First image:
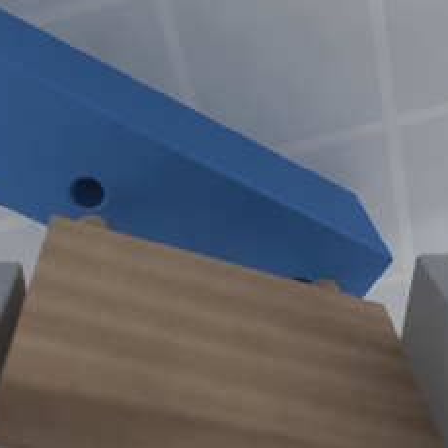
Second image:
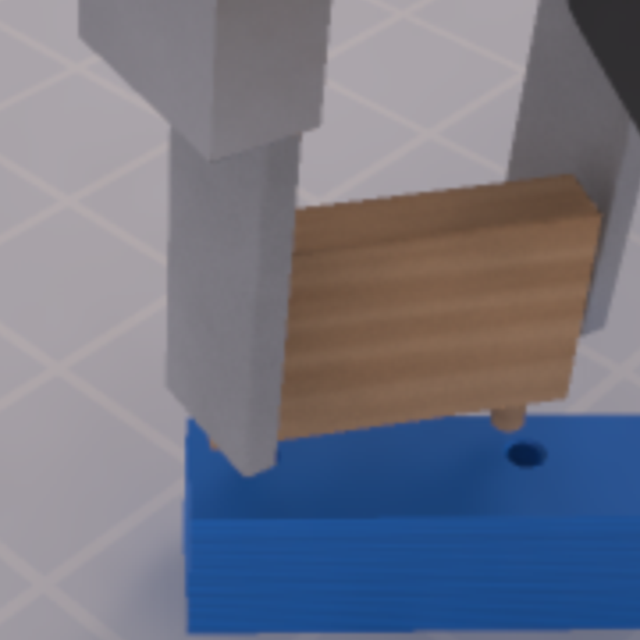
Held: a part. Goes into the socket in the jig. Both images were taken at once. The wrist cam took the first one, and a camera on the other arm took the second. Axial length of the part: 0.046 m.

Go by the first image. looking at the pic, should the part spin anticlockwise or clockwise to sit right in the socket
clockwise

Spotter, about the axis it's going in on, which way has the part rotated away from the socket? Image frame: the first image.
Counterclockwise

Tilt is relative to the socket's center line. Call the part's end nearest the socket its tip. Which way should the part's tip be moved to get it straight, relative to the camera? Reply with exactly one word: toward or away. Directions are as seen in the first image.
away

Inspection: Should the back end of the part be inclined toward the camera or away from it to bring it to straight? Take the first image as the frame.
The back end should be inclined 2.1° toward the camera.

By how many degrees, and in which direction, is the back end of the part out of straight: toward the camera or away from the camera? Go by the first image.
2.1°, away from the camera

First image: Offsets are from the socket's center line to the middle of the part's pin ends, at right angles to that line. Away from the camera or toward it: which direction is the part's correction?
Toward the camera.

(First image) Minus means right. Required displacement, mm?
2.3 mm

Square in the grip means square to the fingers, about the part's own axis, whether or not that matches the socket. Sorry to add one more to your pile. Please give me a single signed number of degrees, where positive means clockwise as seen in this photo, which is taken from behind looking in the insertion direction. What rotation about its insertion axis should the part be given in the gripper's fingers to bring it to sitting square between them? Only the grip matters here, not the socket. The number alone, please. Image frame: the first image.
-19.4

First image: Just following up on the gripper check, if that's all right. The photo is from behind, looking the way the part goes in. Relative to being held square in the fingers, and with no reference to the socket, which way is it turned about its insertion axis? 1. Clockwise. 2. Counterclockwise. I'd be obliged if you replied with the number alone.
1

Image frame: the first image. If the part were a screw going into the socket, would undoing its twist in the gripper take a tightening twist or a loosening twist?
It would take a loosening twist of 19.4 degrees.
